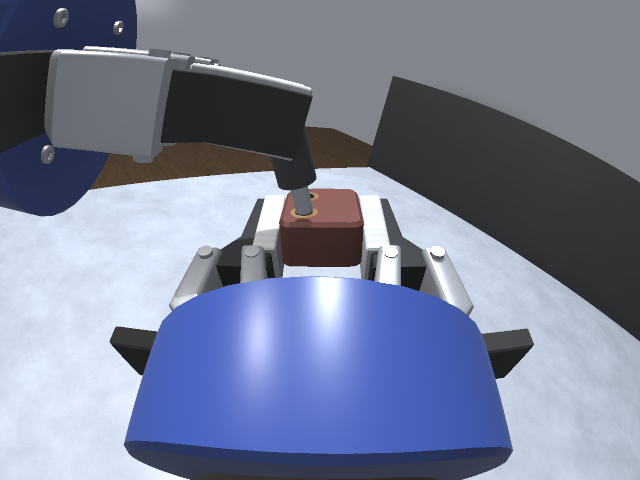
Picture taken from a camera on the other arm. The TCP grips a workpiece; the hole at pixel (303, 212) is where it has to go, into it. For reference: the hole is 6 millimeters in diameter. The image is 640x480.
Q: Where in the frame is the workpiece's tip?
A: [305, 212]
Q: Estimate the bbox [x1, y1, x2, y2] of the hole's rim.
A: [295, 208, 312, 216]
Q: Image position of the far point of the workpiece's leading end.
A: [304, 209]
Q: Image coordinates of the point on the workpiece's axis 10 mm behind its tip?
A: [298, 184]
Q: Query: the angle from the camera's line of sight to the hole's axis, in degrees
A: 65
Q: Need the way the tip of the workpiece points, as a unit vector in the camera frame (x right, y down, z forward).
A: [0.18, 0.81, 0.55]
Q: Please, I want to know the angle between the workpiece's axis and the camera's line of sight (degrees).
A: 62
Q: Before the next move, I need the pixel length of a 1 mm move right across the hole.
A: 3.0
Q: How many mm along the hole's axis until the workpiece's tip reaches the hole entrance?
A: 2.6 mm
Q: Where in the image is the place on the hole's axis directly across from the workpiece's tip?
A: [303, 205]
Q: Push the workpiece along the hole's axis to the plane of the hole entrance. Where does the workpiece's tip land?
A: [305, 219]
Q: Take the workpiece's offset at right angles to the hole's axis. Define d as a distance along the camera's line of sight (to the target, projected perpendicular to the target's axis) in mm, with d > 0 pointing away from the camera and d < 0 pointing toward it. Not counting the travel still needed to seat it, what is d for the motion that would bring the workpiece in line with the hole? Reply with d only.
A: 5.7
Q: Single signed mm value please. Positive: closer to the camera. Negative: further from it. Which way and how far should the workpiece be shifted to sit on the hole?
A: -5.7
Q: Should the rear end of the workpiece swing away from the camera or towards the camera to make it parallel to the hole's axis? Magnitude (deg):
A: 4° away
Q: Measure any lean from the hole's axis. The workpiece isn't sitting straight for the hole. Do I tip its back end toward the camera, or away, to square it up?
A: Away
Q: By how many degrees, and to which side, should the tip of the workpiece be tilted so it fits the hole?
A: 11° to the left
